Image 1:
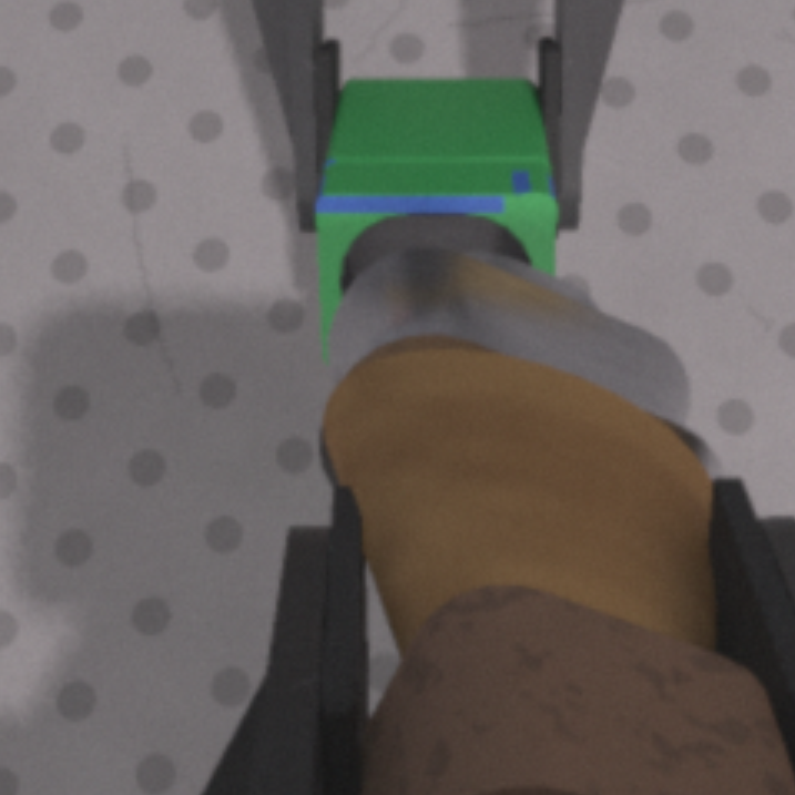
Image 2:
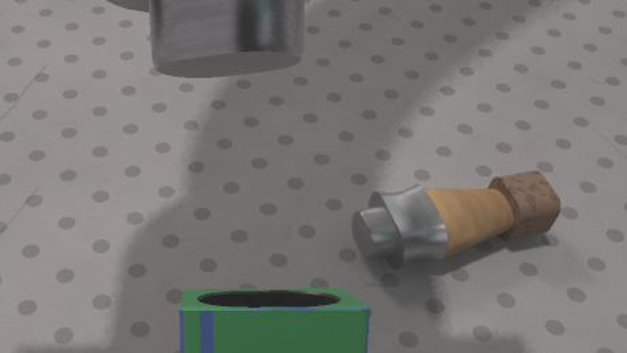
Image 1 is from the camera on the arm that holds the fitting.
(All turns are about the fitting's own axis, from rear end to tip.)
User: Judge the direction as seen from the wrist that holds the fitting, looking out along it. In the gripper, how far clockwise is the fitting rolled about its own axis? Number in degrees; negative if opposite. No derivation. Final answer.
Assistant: +25

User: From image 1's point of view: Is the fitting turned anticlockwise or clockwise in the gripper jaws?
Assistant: clockwise

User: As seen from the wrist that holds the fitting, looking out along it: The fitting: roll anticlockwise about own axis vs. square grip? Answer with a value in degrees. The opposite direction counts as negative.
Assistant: -25
